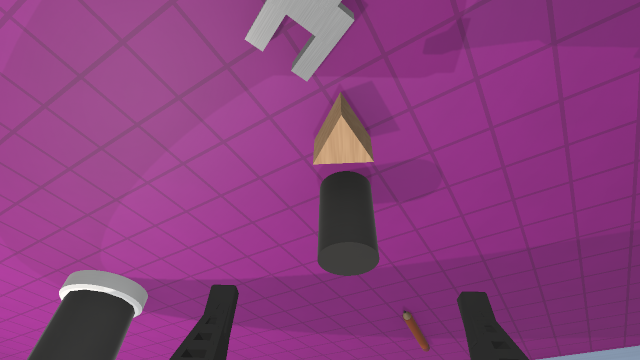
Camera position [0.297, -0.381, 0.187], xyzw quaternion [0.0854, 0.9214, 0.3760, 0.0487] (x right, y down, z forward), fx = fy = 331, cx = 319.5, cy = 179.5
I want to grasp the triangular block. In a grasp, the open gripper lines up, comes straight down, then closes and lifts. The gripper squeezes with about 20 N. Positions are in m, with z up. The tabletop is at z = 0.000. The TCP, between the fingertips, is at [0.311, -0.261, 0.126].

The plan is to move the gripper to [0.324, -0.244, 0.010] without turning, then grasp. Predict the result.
It's held firmly, and lifts cleanly.
